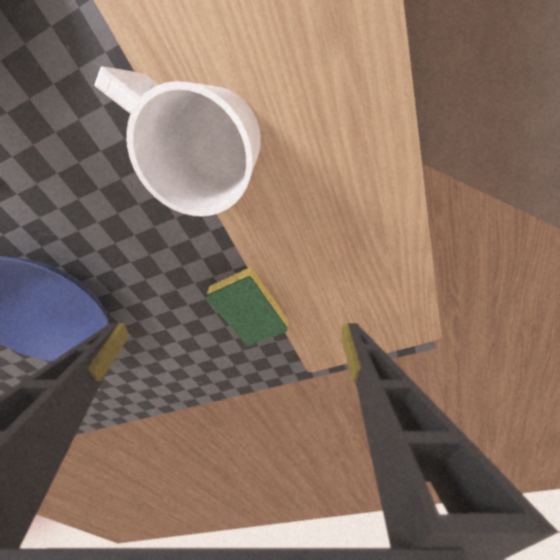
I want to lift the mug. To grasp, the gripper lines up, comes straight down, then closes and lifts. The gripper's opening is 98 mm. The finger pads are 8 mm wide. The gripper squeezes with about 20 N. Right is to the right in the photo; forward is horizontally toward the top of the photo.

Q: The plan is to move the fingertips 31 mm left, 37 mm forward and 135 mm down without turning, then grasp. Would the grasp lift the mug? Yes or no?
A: Yes

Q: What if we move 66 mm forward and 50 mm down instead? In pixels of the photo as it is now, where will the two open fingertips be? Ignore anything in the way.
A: (131, 151) and (339, 151)

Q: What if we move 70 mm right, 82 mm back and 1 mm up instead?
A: (280, 424) and (436, 423)

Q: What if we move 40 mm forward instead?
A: (93, 252) and (355, 252)

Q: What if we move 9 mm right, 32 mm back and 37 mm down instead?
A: (184, 323) and (338, 323)

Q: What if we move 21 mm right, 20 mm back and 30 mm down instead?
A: (197, 317) and (362, 317)

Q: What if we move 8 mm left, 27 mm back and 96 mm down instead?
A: (184, 268) and (305, 268)

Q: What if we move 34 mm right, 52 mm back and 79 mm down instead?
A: (235, 306) and (356, 306)

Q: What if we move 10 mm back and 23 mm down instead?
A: (152, 312) and (331, 312)
